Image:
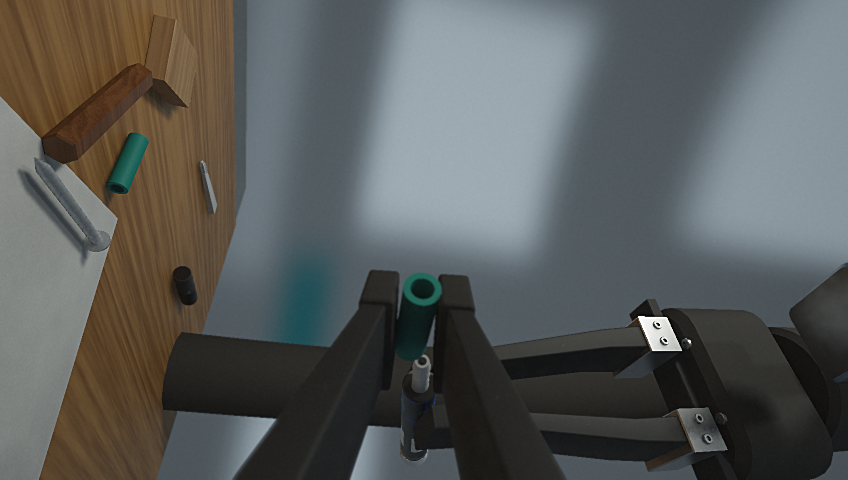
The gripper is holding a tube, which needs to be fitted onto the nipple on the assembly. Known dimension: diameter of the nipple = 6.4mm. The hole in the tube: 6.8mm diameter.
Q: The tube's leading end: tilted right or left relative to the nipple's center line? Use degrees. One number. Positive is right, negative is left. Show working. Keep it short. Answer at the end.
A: Leading end at x=409, y=346
30 mm back along its center line: x=420, y=297
If it were straight, that would be at x=411, y=296
The difference has a component of 8.8 px right
At about 3.6 px/mm, that's 8.8 / 3.6 = 2.4 mm
Its rear end leans asin(2.4 / 30) = 5° that way, so its leading end points left
Answer: -5

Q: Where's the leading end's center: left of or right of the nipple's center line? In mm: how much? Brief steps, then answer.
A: Leading end at x=409, y=346, nipple at x=422, y=361
Gap along the axis ≈ 10.0 mm
Pushed straight on, it lands at x=408, y=360
Its miss has a component of 13.3 px left
Scale that way ≈ 2.95 px/mm
Offset = 13.3 / 2.95 = 4.5 mm
Answer: 4.5 mm left
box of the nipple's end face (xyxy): [414, 354, 429, 367]
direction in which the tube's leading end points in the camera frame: [-0.12, 0.62, 0.77]
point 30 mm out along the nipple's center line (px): x=426, y=315
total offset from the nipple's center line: 4.5 mm
